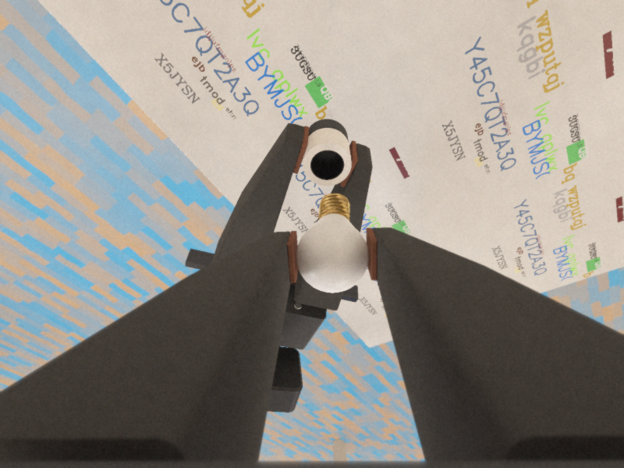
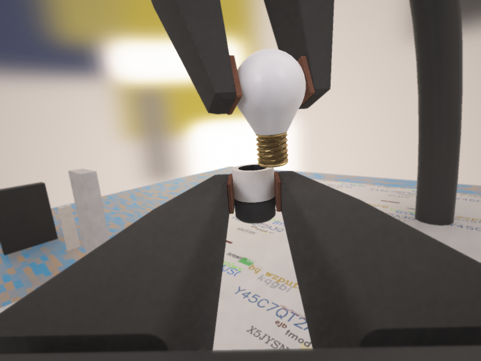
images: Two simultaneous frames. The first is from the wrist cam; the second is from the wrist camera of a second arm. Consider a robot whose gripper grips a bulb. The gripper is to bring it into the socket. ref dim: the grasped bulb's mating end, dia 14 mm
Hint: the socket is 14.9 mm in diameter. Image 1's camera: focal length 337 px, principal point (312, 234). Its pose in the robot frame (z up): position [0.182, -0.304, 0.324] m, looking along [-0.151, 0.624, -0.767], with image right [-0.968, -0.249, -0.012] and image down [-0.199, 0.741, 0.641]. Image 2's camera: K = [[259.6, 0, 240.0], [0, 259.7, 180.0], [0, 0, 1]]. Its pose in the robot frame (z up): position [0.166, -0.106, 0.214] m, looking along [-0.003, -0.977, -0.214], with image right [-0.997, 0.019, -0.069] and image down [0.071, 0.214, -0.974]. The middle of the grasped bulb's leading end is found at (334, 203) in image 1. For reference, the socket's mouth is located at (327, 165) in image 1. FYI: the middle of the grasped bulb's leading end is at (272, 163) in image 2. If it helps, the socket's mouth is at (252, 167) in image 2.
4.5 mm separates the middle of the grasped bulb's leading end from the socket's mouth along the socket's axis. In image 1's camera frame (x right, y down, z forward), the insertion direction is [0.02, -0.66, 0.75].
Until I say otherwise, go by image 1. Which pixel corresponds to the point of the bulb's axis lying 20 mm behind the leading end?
(333, 235)
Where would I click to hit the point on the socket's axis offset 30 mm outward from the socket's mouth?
(328, 206)
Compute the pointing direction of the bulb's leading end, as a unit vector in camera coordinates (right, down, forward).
[0.08, -0.73, 0.68]
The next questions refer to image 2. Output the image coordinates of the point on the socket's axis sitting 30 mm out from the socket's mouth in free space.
(249, 106)
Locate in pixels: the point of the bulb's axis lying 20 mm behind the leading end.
(270, 117)
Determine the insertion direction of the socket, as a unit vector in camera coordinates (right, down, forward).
[0.07, 0.97, 0.24]
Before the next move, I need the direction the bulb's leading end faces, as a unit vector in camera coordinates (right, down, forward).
[0.10, 0.93, 0.35]
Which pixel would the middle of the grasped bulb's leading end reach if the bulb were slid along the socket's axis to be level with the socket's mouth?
(273, 172)
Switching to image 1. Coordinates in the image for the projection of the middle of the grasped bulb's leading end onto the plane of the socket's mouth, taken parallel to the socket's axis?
(334, 198)
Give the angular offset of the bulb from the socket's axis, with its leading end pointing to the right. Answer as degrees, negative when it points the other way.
+4.0
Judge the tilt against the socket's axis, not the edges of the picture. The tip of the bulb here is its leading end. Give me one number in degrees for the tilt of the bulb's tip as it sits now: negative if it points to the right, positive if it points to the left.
-4.0°
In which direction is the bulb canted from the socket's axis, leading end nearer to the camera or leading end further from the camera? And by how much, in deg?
5.7 degrees nearer
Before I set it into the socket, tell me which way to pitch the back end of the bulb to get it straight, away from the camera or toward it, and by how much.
Toward the camera by 5.7°
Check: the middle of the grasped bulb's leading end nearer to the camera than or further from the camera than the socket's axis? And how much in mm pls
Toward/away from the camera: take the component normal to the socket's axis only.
17.6 mm further
